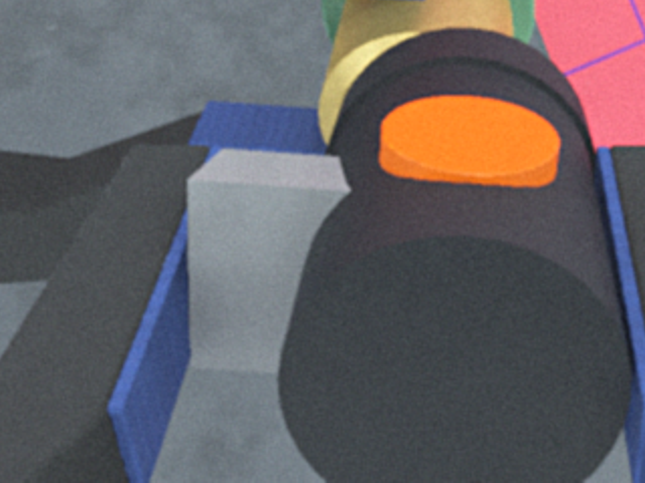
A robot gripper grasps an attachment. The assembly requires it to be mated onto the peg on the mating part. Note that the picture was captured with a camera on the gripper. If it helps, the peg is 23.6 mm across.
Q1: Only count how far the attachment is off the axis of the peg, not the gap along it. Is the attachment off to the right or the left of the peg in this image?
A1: The right
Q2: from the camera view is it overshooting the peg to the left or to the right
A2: to the right
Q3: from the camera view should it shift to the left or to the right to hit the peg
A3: to the left
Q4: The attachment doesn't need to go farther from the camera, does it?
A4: Yes, it does.
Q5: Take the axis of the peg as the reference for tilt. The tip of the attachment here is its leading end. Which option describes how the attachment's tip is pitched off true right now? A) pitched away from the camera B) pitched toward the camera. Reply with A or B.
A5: A
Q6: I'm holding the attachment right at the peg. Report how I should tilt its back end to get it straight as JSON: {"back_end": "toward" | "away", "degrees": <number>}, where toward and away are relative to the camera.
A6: {"back_end": "away", "degrees": 10.9}
